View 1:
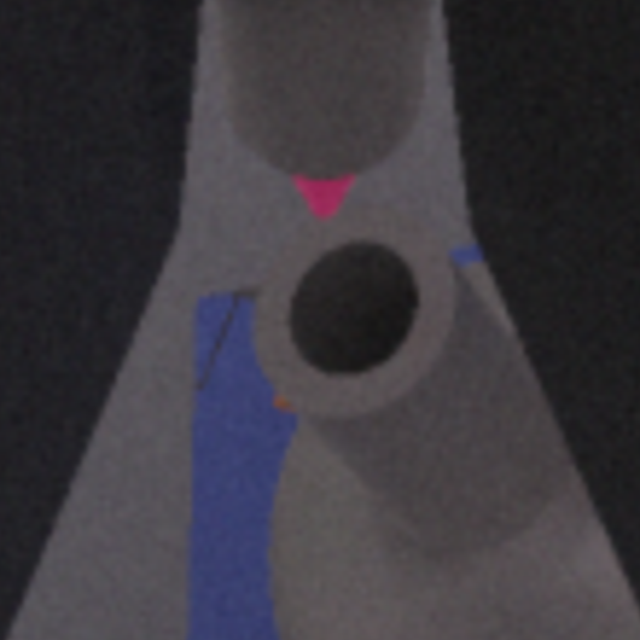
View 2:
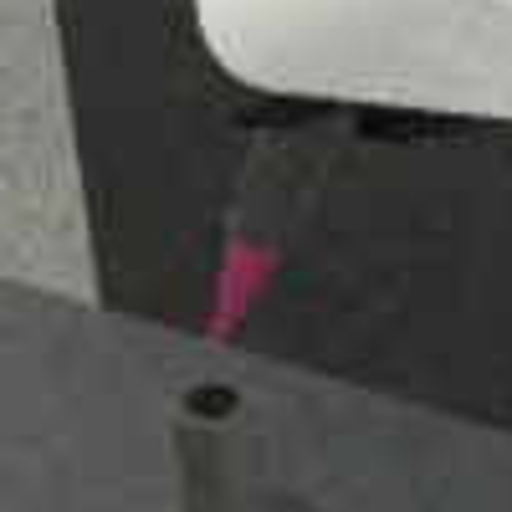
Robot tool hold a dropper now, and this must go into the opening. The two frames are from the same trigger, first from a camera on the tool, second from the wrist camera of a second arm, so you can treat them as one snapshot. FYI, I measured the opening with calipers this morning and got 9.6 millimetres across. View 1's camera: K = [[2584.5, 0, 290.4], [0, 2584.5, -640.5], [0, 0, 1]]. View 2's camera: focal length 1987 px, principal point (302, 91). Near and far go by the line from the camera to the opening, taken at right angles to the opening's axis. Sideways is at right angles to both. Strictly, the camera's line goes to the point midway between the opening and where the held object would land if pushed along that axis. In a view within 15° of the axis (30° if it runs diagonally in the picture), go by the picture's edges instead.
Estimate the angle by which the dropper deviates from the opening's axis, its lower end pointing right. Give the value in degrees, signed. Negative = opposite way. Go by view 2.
-23
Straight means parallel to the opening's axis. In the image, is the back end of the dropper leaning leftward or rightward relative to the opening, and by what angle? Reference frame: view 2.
Rightward, 23°
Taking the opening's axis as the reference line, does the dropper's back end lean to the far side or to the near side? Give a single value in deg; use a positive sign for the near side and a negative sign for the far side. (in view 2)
+7
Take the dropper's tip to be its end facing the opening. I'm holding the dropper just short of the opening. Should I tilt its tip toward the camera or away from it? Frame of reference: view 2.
Toward the camera.
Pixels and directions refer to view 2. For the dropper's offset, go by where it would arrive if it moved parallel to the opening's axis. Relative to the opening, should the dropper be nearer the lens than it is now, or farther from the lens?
Nearer
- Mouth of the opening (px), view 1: (353, 307)
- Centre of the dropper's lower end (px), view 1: (324, 205)
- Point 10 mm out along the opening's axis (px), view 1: (299, 242)
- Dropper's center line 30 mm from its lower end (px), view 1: (322, 46)
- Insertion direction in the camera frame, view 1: [0.37, 0.67, 0.64]
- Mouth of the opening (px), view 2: (212, 400)
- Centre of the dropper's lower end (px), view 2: (214, 341)
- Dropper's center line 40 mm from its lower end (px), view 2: (291, 156)
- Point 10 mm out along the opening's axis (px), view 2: (206, 353)
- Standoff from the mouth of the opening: 10.4 mm
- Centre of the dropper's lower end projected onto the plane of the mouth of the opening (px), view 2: (220, 390)
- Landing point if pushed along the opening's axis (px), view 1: (378, 273)
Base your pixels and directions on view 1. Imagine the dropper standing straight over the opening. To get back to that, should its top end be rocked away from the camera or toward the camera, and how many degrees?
Away from the camera, 22 degrees.
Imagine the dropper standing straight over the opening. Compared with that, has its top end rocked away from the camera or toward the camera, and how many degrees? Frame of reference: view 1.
Toward the camera, 22 degrees.
